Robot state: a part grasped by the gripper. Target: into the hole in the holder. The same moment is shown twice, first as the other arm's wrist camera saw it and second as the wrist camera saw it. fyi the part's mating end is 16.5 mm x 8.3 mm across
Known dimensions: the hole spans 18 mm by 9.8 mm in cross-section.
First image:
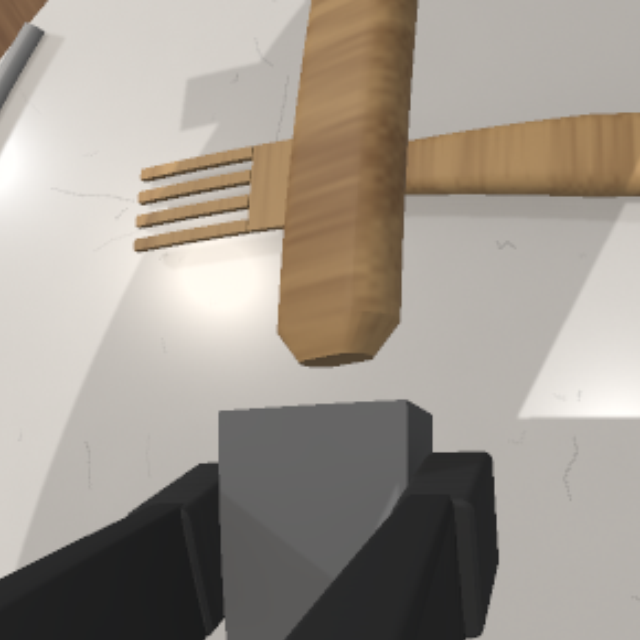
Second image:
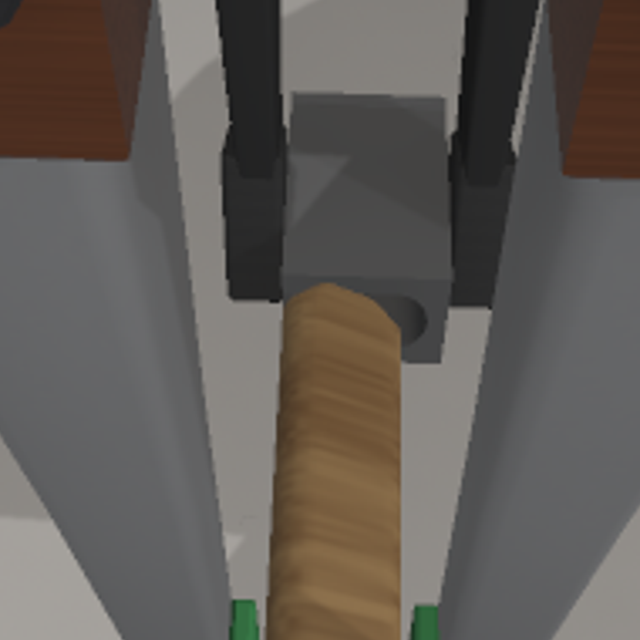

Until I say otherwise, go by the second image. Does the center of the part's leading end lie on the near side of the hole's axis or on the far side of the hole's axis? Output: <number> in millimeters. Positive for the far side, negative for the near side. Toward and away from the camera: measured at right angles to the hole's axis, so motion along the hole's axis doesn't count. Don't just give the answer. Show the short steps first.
The second image: leading end at x=342, y=303, hole at x=365, y=321
The first image: leading end at x=335, y=360, hole at x=329, y=412
Let g be the gap along the axis, d the offset away from the second image's camera, and s the offset to the right in the second image
s ≈ -3.1 mm
In the second image it looks -2.2 mm out along the axis: 0.68 g + 0.73 d + 0.01 s = -2.2
In the first image it looks 6.0 mm out along the axis: 0.99 g - 0.12 d - 0.04 s = 6.0
Solving: g = 5.0 mm, d = -7.6 mm
So: -7.6
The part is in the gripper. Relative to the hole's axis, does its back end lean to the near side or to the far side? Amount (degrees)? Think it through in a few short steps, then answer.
If it were straight, the part would be seen about 42° from end-on
It's seen about 44° from end-on
Its back end leans 44 - 42 = 2° to the far side, so its leading end points to the near side
So: Far side, 2 degrees
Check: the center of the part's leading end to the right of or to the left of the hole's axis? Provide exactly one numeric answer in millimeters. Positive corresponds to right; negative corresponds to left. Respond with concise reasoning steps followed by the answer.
Leading end at x=342, y=303, hole at x=365, y=321
Gap along the axis ≈ 5.0 mm
Pushed straight in, it lands at x=343, y=277
Its miss has a component of 22.3 px left
Scale that way ≈ 7.1 px/mm
Offset = 22.3 / 7.1 = 3.1 mm
So: -3.1
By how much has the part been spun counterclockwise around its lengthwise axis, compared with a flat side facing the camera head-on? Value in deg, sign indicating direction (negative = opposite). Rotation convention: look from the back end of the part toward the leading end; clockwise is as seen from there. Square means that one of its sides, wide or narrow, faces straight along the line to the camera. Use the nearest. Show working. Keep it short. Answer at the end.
Across its leading end, its midline runs from x=309, y=291 to x=375, y=316
Square to the camera, that would run from x=306, y=302 to x=379, y=305
So it's rolled about 23° clockwise
So: -23
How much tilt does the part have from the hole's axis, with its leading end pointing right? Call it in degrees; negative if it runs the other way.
0
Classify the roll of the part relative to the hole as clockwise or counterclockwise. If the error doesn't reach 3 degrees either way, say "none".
Clockwise
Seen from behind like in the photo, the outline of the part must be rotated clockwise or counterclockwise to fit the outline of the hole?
counterclockwise
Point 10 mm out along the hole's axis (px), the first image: x=329, y=334
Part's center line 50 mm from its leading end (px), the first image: x=362, y=9
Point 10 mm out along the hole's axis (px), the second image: x=364, y=373
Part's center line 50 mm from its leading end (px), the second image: x=334, y=626
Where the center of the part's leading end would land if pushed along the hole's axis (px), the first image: x=335, y=403
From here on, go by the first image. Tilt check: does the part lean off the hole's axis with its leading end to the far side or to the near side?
Near side
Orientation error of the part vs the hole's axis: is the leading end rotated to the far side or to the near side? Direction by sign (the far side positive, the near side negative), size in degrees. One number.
-2
